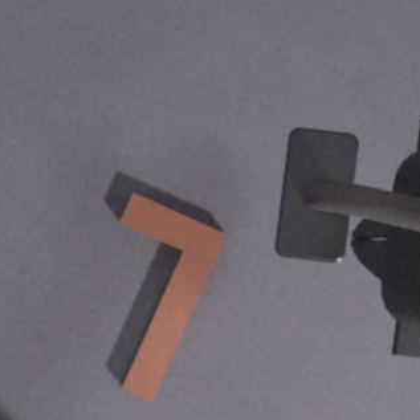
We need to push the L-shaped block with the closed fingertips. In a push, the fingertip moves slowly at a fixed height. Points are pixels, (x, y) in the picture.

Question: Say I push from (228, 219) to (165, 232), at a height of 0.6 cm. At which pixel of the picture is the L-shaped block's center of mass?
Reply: (169, 286)

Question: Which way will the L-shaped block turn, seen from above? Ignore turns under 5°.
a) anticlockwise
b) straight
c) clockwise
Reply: a
